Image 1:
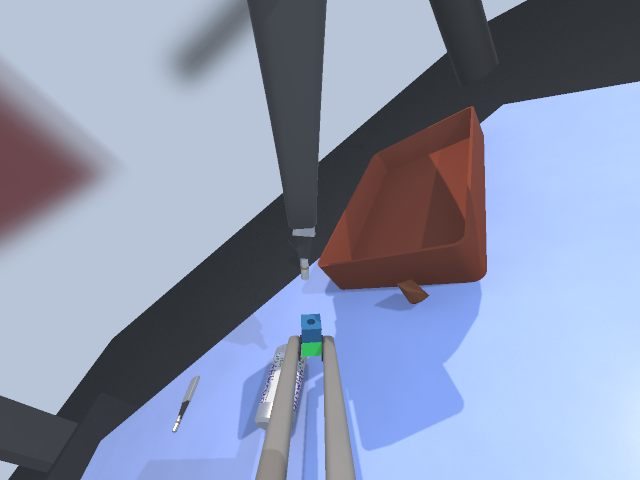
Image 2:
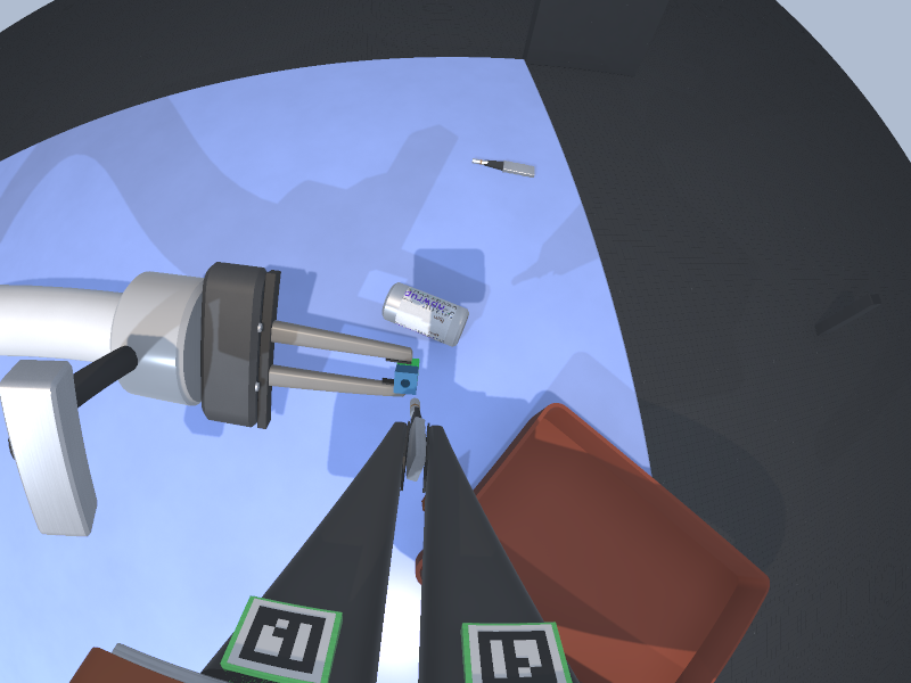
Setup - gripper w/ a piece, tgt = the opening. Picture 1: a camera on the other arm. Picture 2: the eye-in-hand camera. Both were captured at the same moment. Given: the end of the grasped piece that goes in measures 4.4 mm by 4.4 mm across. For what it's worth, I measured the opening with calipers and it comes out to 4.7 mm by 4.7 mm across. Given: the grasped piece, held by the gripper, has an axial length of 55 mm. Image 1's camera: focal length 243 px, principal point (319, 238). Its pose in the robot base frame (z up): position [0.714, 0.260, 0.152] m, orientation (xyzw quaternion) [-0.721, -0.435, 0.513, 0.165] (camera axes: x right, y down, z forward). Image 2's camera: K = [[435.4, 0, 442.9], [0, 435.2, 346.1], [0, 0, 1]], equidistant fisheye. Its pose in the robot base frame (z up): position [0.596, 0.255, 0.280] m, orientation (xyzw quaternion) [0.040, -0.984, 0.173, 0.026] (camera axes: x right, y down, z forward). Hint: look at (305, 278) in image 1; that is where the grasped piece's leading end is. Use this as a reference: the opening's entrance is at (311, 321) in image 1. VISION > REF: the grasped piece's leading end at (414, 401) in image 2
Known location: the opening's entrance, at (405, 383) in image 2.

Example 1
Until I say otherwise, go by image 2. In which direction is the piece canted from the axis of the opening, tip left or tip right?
left
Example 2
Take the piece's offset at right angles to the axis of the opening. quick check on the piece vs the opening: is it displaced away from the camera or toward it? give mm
toward the camera, 3.3 mm
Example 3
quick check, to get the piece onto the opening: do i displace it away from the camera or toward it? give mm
away from the camera, 3.3 mm
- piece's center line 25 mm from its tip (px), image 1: (304, 238)
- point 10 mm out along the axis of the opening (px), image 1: (310, 309)
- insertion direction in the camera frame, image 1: [-0.01, 0.89, 0.46]
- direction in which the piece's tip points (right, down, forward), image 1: [0.00, 0.91, 0.41]
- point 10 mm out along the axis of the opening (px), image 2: (403, 391)
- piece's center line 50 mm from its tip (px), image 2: (416, 460)
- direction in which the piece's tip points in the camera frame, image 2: [-0.07, -0.30, 0.95]
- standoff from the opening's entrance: 28.0 mm
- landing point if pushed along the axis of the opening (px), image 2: (417, 379)
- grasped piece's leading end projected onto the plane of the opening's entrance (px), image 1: (305, 314)
